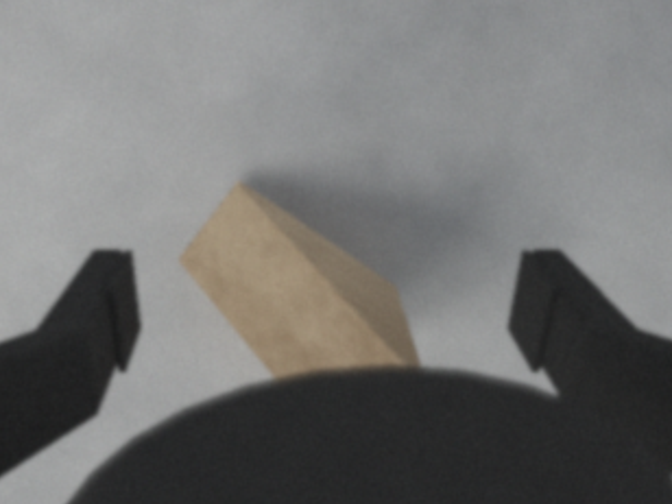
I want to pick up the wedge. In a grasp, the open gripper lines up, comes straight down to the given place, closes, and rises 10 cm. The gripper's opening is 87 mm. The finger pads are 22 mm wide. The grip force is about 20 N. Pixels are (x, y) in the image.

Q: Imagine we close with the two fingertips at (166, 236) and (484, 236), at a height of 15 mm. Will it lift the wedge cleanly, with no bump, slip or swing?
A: No.
